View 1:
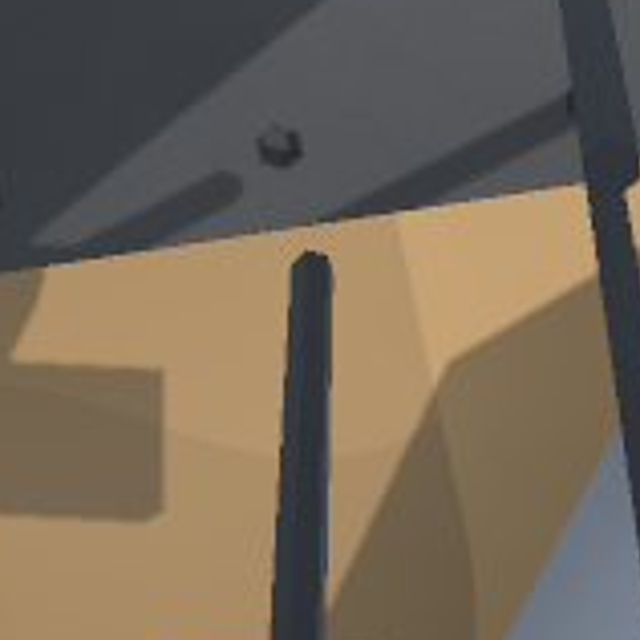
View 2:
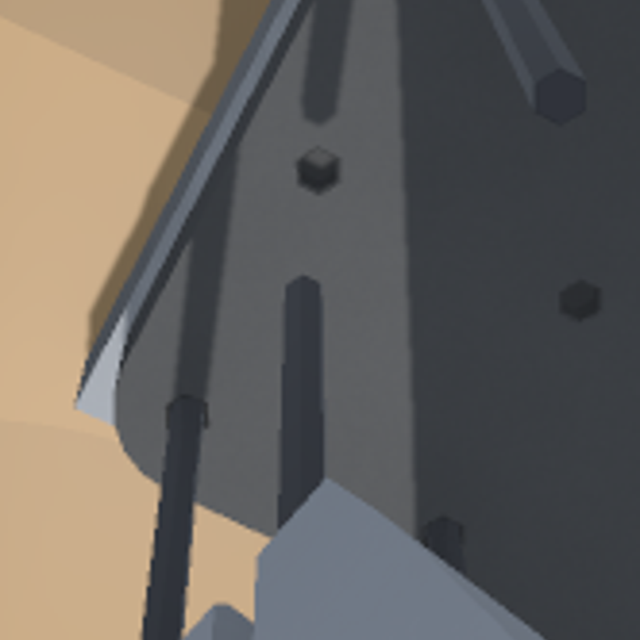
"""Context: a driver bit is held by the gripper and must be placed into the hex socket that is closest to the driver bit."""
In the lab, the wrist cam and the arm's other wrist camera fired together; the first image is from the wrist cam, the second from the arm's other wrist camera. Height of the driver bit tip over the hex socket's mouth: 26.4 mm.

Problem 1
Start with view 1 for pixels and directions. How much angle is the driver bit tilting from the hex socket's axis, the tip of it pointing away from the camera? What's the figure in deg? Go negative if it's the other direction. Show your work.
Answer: If it were straight, the driver bit would be seen about 26° from end-on
It's seen about 26° from end-on
Its rear end leans 26 - 26 = 0°
Final answer: 0

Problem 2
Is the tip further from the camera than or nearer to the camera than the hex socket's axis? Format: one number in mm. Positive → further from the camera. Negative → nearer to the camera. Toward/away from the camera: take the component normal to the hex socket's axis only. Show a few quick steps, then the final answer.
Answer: View 1: tip at (312, 268), hex socket at (279, 149)
View 2: tip at (303, 293), hex socket at (318, 171)
Let g be the gap along the axis, d the offset away from view 1's camera, and s the offset to the right in view 1
s ≈ 3.9 mm
In view 1 it looks 9.0 mm out along the axis: 0.4 g + 0.92 d - 0.02 s = 9.0
In view 2 it looks 10.2 mm out along the axis: 0.25 g - 0.71 d + 0.65 s = 10.2
Solving: g = 26.3 mm, d = -1.5 mm
Final answer: -1.5
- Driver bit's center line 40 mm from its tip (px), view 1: (301, 535)
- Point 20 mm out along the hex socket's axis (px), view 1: (266, 245)
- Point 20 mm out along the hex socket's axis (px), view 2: (321, 228)
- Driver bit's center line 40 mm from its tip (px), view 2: (302, 480)
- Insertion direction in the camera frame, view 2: [-0.02, -0.34, 0.94]
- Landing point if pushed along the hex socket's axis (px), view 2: (301, 210)
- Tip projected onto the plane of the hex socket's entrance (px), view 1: (324, 138)

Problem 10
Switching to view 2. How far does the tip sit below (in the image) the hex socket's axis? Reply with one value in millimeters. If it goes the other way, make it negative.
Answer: +3.9

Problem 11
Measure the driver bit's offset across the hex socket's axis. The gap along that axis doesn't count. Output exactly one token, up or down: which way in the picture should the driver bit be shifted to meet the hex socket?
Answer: up

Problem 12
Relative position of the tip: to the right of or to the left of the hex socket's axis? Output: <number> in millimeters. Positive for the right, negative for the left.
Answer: -1.6
